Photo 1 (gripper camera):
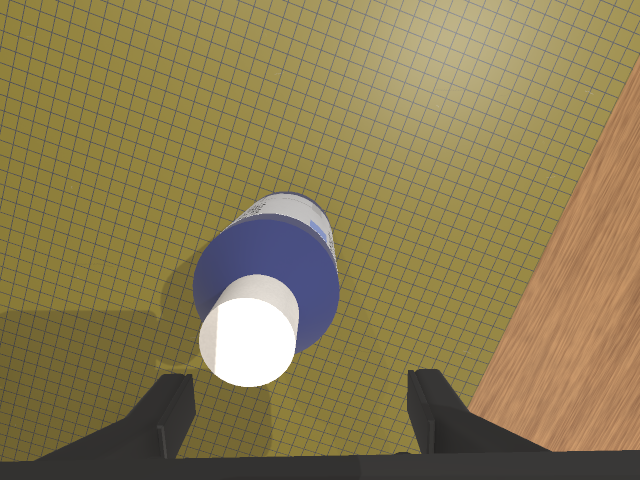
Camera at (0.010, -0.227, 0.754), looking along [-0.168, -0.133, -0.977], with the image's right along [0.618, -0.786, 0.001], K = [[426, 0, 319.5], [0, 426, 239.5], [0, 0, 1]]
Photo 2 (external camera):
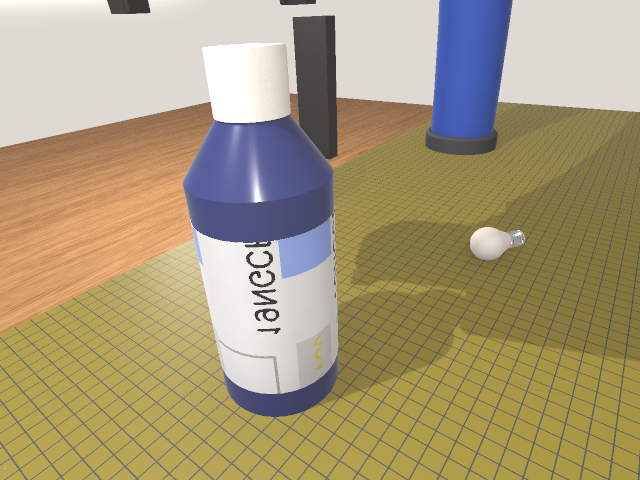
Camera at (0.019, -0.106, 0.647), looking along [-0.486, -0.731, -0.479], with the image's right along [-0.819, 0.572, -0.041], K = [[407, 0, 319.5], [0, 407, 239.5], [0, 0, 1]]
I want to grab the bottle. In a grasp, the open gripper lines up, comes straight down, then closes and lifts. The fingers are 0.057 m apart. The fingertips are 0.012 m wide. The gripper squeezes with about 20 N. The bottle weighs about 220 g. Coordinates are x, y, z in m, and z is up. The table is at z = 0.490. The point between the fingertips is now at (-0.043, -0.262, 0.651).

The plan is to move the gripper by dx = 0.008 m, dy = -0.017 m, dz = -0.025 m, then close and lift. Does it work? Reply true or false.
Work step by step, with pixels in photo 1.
Open fingertips: (273, 362) and (447, 359)
Their height above the table: 0.136 m
Way in: a finger hits the bottle at (266, 368).
Answer: false

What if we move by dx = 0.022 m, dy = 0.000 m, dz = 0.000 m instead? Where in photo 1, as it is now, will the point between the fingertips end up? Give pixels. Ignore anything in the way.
(353, 330)

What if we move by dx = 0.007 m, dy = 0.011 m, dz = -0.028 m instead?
(290, 309)
